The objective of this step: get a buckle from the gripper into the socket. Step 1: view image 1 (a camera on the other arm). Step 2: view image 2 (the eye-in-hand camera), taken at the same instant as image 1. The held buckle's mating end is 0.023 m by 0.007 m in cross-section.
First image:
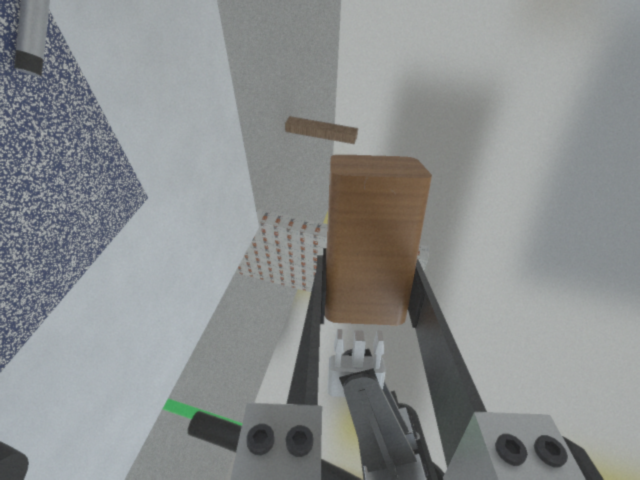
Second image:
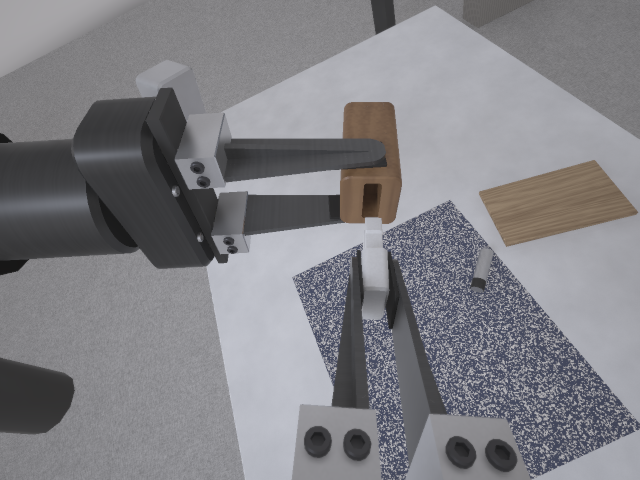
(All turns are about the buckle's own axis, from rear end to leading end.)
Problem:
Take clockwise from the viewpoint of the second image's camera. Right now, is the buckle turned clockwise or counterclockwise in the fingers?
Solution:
Counterclockwise
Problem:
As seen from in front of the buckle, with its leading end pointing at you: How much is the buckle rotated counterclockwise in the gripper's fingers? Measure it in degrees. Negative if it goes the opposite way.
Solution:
-3
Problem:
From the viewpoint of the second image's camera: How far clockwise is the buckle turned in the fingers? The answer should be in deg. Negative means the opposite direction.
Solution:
-3
